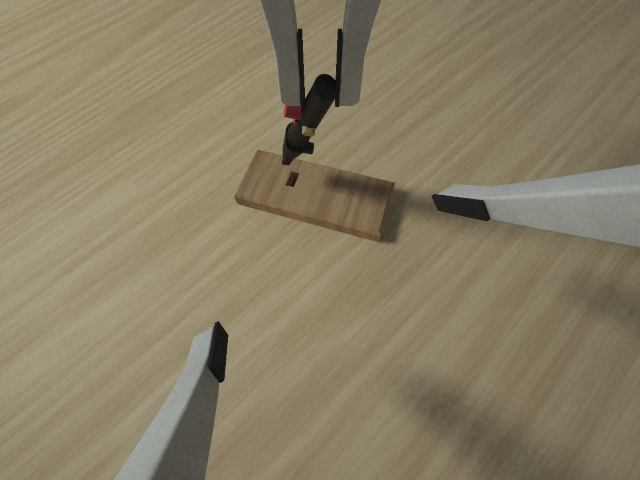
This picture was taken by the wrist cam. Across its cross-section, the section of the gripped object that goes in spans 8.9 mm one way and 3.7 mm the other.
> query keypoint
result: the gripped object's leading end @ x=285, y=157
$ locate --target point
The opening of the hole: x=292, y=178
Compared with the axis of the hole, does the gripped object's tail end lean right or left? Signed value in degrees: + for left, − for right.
-17
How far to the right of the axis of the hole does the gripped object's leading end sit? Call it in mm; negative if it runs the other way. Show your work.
Tip at x=285, y=157, hole at x=292, y=178
Gap along the axis ≈ 19.3 mm
Pushed straight in, it lands at x=290, y=179
Its miss has a component of 2.5 px left
Scale that way ≈ 1.8 px/mm
Offset = 2.5 / 1.8 = 1.4 mm
Answer: -1.4
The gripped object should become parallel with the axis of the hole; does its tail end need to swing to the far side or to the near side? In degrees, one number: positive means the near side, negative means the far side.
-20
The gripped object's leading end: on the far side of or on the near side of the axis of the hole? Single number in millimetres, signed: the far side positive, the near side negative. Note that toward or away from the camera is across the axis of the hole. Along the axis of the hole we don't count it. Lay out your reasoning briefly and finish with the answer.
Tip at x=285, y=157, hole at x=292, y=178
Gap along the axis ≈ 19.3 mm
Pushed straight in, it lands at x=290, y=179
Its miss has a component of 0.0 px to the near side
Scale that way ≈ 1.49 px/mm
Offset = 0.0 / 1.49 = 0.0 mm
Answer: 0.0
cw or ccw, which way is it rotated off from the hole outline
ccw
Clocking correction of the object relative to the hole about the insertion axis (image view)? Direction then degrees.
CW 18 deg
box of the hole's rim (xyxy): [286, 171, 299, 186]
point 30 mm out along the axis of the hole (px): x=285, y=142
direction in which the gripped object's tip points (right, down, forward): [-0.31, 0.14, 0.94]
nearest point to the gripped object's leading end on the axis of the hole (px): x=288, y=156
